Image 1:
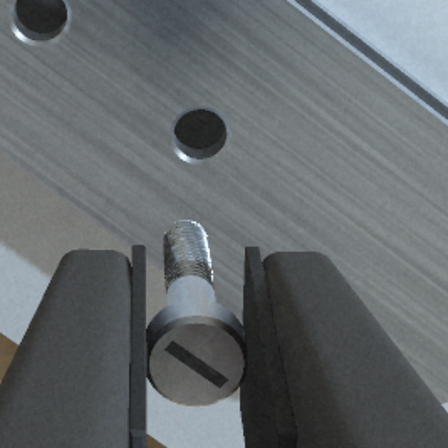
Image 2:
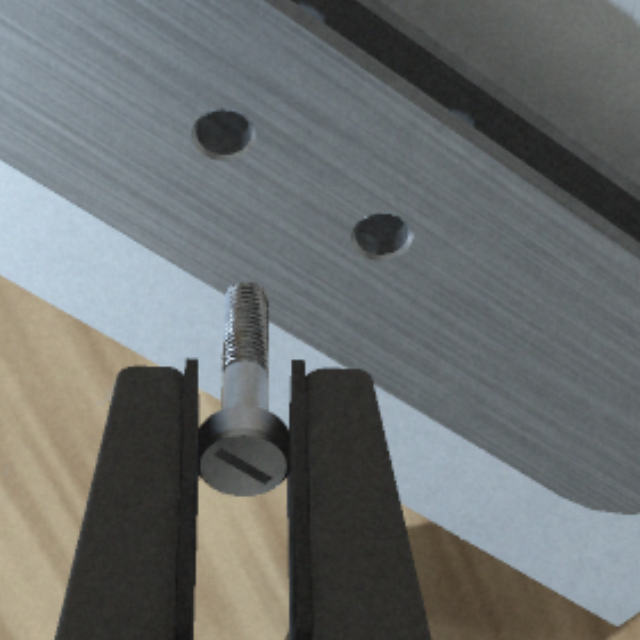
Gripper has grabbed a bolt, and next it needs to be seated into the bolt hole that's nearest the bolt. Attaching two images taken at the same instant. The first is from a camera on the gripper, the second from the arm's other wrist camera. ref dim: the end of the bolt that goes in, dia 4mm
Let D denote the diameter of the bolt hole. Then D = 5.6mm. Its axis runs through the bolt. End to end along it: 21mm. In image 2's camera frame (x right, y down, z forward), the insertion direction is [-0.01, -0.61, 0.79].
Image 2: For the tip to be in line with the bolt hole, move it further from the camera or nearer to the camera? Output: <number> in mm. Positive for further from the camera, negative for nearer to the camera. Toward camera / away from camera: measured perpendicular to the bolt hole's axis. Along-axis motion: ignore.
0.5
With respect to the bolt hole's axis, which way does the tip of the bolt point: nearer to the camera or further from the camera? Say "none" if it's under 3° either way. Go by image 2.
none
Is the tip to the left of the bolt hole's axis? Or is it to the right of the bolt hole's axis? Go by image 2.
Right
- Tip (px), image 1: (185, 239)
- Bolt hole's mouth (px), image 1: (200, 135)
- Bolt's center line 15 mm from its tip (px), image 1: (193, 326)
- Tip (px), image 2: (246, 298)
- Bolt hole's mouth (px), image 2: (223, 135)
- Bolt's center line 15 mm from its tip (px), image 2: (244, 417)
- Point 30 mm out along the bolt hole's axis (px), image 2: (219, 342)
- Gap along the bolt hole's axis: 24.8 mm
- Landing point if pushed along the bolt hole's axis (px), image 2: (247, 131)
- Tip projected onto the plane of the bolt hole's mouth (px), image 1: (178, 140)
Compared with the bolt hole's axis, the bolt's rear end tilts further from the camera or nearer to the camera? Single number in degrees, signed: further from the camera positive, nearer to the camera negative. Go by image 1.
1
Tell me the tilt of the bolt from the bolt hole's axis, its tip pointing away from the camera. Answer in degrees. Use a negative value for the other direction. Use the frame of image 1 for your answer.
-1
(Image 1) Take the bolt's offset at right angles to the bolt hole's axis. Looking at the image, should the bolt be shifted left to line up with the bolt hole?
No
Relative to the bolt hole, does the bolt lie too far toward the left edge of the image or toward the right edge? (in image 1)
It lies too far toward the left edge.
